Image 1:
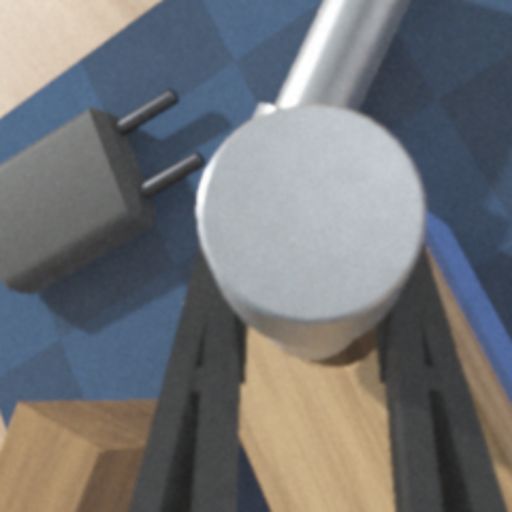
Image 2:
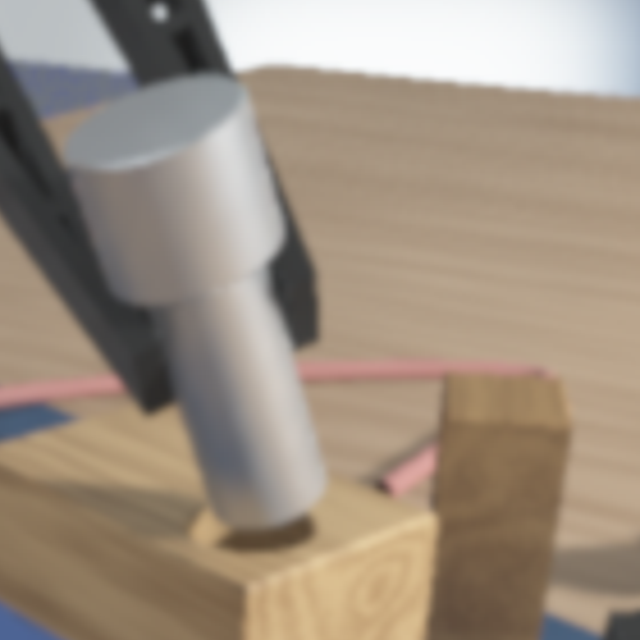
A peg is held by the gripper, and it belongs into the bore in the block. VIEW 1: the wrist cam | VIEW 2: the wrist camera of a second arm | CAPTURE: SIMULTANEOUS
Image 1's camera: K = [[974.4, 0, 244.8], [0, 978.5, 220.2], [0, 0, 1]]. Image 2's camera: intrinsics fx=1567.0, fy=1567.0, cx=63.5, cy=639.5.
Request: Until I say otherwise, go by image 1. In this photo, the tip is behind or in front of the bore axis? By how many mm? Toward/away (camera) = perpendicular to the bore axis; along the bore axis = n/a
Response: 2.8 mm behind
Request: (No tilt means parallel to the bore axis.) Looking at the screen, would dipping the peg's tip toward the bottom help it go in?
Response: No
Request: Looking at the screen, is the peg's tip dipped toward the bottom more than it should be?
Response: Yes
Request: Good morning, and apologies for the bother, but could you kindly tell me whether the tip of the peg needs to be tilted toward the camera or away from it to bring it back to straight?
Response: Toward
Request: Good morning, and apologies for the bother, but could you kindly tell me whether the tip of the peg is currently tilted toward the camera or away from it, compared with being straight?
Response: Away
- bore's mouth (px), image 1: (333, 311)
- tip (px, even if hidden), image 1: (310, 307)
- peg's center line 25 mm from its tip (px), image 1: (310, 277)
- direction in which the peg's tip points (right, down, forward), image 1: [0.06, 0.26, 0.96]
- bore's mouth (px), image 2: (250, 524)
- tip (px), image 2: (269, 498)
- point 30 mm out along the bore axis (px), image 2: (260, 338)
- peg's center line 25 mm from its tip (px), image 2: (227, 361)
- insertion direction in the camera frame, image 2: [0.01, 0.88, 0.48]
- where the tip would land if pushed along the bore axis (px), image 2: (268, 524)
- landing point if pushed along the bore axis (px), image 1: (318, 309)
